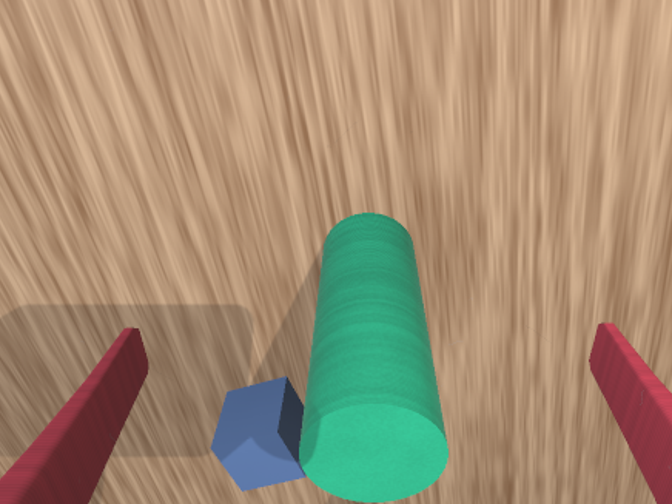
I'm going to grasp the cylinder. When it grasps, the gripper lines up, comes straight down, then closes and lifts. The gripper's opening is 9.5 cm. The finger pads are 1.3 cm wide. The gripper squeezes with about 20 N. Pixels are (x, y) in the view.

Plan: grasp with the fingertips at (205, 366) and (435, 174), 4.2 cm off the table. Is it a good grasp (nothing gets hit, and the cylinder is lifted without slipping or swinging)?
No
